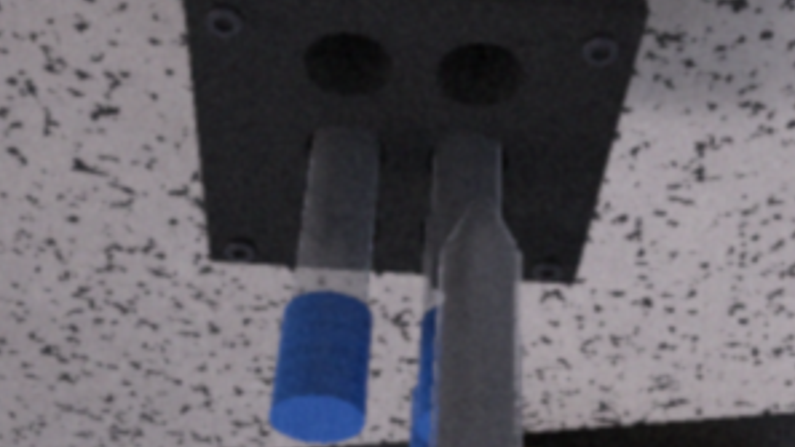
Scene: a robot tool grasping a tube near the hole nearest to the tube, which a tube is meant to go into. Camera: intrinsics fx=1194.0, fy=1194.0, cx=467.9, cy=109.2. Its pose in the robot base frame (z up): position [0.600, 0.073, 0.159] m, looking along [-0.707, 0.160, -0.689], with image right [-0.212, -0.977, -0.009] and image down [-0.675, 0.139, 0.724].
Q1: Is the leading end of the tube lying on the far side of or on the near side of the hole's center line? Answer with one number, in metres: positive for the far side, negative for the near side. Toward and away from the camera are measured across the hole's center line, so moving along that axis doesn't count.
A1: 0.0023
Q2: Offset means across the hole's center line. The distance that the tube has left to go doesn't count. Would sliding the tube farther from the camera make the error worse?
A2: Yes
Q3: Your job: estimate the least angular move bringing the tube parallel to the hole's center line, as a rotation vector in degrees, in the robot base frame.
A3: [1, -2, 0]
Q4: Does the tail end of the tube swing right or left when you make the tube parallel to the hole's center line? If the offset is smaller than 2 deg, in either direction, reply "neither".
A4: neither
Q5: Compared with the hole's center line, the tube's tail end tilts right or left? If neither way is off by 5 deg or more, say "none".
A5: none
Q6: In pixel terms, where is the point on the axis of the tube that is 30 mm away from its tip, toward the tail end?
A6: (476, 413)
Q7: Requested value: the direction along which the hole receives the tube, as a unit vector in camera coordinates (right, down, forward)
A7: [0.01, -0.72, 0.69]
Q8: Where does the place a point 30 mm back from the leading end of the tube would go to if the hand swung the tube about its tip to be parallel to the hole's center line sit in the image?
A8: (481, 418)
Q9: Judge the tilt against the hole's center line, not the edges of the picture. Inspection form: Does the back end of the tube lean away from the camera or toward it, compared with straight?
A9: The back end leans 2° toward the camera.
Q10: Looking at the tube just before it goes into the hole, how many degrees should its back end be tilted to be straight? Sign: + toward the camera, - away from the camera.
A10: -2°
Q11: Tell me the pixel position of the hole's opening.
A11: (479, 75)
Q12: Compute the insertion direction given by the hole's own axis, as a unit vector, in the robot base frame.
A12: [0.00, 0.00, -1.00]
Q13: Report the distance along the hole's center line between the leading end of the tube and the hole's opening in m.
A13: 0.0204 m
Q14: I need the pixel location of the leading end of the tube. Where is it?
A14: (481, 202)
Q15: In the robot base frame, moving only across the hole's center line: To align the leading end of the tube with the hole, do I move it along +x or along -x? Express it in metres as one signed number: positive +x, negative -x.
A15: 0.0023
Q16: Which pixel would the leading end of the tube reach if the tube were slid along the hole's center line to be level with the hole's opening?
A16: (482, 87)
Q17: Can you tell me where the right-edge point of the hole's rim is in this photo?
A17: (524, 75)
